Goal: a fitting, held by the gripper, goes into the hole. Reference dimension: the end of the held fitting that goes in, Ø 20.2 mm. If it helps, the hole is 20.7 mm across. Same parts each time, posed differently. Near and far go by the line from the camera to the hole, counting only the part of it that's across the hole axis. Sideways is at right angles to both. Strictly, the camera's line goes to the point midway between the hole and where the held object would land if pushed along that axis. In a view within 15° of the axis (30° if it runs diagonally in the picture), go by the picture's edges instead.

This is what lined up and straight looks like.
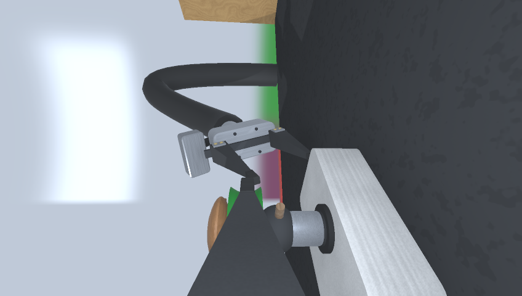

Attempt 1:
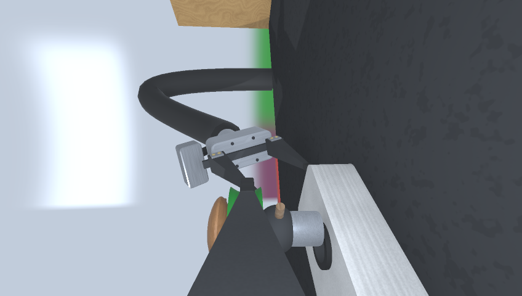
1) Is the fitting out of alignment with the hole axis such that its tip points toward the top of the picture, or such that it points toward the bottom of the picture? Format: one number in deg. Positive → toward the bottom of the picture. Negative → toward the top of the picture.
1.6
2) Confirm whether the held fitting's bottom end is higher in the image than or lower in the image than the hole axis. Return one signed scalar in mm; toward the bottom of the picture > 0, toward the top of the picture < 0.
-9.5
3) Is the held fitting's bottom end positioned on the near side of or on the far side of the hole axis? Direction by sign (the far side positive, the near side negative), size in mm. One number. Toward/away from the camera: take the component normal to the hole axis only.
-10.2
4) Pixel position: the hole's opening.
(318, 244)
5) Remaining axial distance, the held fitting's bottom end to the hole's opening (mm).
1.7 mm

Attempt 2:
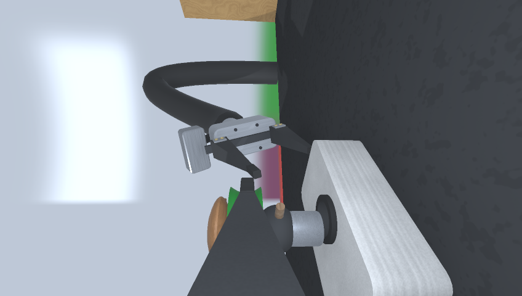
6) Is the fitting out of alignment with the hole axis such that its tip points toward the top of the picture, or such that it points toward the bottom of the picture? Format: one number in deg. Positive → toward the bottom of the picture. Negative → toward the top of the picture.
0.0
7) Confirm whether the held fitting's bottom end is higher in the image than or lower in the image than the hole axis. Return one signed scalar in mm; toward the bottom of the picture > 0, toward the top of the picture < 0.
5.4
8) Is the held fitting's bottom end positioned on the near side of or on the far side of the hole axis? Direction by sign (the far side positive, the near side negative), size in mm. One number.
2.8
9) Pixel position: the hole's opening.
(322, 218)
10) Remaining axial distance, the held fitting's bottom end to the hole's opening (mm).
2.1 mm

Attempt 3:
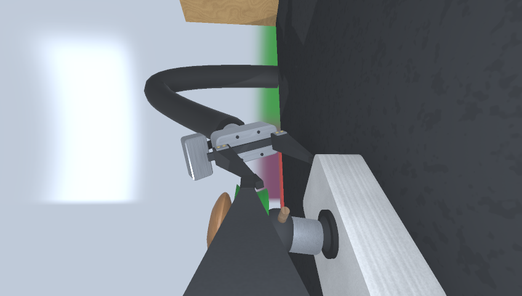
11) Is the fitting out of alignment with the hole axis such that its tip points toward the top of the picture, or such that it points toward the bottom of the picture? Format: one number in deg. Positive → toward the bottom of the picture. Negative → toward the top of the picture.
7.3
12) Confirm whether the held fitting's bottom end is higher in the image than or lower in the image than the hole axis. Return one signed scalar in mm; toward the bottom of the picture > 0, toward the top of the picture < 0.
2.1
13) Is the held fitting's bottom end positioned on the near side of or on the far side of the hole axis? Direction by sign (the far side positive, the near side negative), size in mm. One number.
-0.9
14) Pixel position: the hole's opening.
(324, 233)
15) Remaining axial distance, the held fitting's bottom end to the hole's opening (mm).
5.3 mm

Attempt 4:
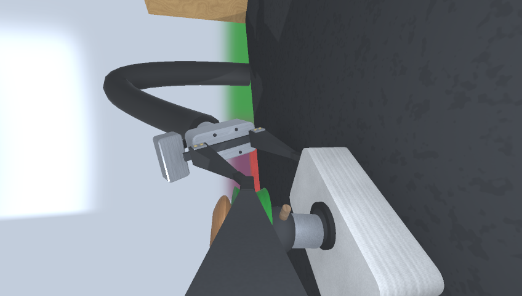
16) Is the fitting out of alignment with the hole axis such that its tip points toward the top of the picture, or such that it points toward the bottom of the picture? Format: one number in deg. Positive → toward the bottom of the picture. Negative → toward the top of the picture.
6.6
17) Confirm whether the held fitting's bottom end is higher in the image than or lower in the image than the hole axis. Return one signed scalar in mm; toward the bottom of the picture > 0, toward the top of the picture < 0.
3.1
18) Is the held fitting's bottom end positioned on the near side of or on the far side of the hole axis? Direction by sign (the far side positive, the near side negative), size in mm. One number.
2.9
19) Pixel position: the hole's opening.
(319, 225)
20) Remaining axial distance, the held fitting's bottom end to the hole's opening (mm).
1.3 mm

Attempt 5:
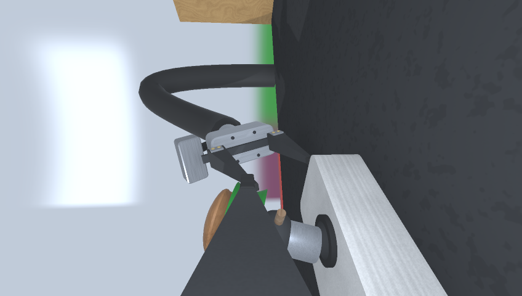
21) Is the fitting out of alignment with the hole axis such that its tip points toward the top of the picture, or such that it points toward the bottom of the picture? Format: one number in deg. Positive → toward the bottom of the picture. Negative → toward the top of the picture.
15.3
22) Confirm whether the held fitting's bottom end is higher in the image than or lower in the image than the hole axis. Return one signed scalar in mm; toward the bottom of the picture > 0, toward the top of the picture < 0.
2.6
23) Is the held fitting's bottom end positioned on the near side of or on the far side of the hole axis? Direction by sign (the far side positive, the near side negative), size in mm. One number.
2.1
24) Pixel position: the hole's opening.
(322, 239)
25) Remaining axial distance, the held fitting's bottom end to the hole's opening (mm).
3.0 mm

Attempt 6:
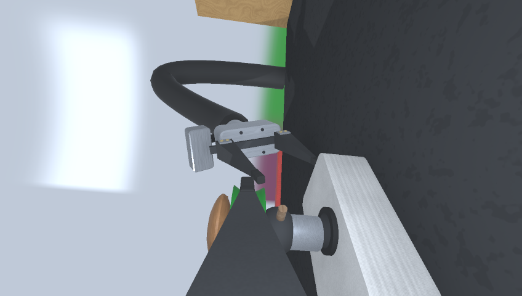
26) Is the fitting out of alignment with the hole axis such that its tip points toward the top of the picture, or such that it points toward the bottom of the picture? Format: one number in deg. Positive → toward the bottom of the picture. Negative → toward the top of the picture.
0.0
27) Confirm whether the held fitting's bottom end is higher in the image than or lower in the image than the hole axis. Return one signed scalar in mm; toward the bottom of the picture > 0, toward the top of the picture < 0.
2.1
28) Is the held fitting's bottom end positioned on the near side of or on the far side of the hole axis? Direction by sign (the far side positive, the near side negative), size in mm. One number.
-3.7
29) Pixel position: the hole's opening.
(324, 230)
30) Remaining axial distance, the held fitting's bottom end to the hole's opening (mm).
5.2 mm

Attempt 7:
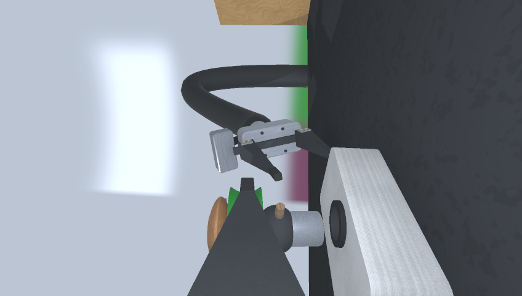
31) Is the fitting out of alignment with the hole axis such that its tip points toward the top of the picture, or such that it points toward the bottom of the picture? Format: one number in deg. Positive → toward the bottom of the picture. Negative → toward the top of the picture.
-4.3
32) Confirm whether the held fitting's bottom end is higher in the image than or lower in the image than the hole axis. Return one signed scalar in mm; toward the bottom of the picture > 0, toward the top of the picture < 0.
3.6
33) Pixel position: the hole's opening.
(334, 222)
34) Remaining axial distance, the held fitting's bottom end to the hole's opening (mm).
11.2 mm
